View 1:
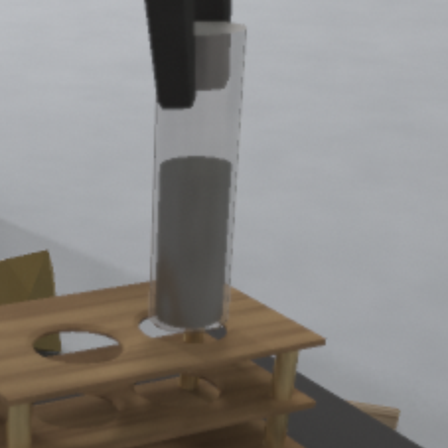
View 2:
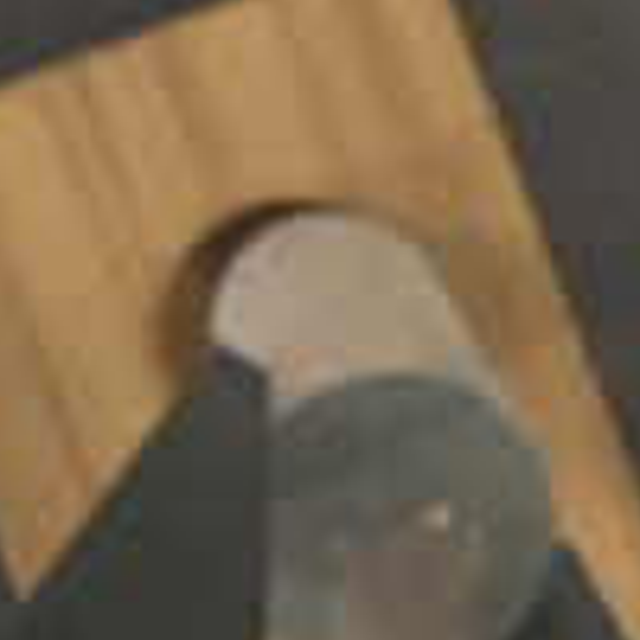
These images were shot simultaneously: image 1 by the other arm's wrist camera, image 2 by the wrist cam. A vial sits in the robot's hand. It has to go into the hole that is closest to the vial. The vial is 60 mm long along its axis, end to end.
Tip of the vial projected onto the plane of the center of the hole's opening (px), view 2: [327, 323]
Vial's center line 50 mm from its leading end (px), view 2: [379, 484]
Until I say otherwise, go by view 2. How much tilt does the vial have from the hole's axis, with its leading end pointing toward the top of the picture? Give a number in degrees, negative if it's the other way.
+2.8
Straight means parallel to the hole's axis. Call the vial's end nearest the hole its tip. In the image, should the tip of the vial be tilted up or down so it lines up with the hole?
down
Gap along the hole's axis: 1.7 mm
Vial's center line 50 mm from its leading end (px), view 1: [199, 84]
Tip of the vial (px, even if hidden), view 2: [329, 326]
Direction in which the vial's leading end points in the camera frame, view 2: [-0.08, -0.08, 0.99]
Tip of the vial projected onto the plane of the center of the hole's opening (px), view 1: [187, 328]
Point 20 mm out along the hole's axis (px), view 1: [192, 236]
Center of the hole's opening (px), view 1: [183, 324]
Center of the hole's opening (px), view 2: [292, 329]
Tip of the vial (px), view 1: [188, 321]
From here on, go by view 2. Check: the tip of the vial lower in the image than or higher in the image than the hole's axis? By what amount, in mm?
Higher, 0.4 mm
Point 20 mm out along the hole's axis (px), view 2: [313, 368]
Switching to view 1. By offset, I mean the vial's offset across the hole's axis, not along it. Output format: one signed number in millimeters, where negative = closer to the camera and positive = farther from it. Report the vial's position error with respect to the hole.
-2.4
